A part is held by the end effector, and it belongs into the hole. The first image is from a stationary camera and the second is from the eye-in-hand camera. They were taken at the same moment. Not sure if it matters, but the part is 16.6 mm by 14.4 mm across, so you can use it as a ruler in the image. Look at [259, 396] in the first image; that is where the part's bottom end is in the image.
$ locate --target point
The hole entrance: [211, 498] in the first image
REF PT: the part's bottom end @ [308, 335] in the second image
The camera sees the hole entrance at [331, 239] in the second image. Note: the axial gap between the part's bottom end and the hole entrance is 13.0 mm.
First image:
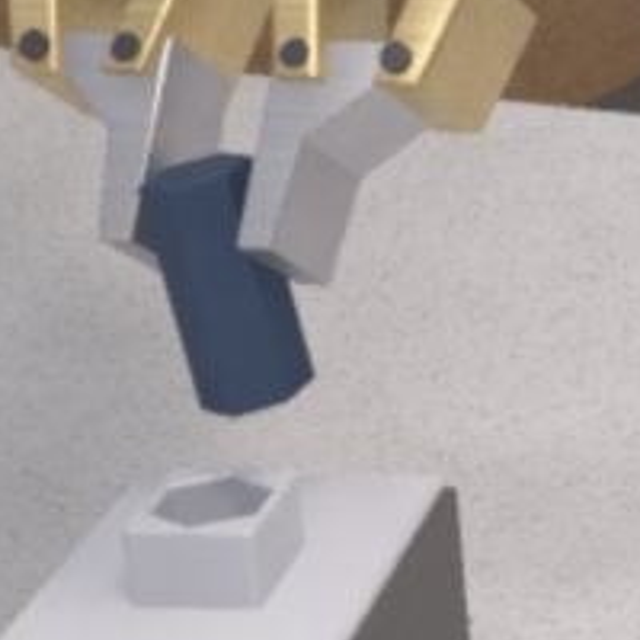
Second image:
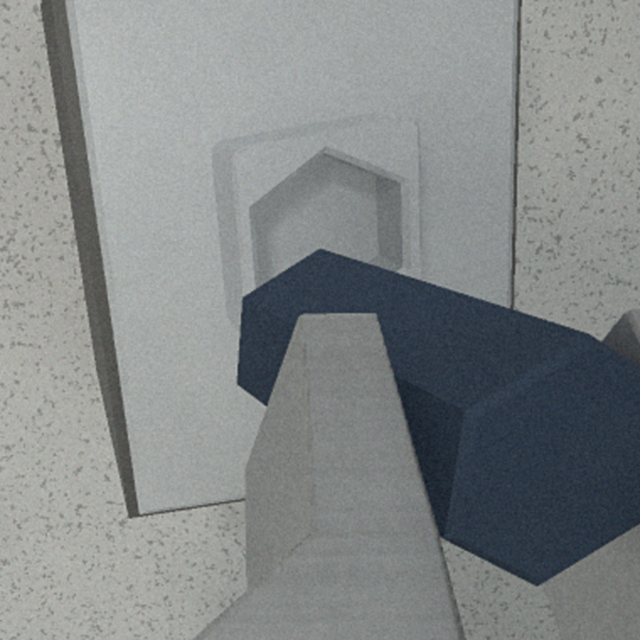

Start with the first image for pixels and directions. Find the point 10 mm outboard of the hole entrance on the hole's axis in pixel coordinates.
[204, 431]
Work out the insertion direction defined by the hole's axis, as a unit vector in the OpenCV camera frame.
[0.06, 0.97, 0.24]
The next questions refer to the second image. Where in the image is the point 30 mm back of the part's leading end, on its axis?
[524, 447]
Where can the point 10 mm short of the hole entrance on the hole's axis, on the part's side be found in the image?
[363, 256]
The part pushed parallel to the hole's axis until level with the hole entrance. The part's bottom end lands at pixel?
[274, 303]
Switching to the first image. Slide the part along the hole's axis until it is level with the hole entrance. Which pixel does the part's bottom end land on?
[268, 481]
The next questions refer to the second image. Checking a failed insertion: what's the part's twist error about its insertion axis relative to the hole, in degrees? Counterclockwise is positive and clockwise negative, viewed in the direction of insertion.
-9°
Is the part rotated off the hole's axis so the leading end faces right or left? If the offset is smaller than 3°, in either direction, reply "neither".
Left
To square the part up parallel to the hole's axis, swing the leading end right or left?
Right
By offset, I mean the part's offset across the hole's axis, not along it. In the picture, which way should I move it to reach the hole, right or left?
right
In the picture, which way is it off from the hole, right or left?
left
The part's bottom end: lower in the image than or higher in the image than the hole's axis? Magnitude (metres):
Lower, 0.0069 m
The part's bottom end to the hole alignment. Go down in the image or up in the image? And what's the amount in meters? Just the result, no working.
Up, 0.0069 m
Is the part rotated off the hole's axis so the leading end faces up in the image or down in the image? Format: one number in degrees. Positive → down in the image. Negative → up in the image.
1
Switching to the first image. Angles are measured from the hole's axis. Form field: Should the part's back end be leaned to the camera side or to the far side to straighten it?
The back end should be leaned 4° to the camera side.
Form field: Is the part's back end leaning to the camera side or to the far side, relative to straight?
The back end leans 4° to the far side.
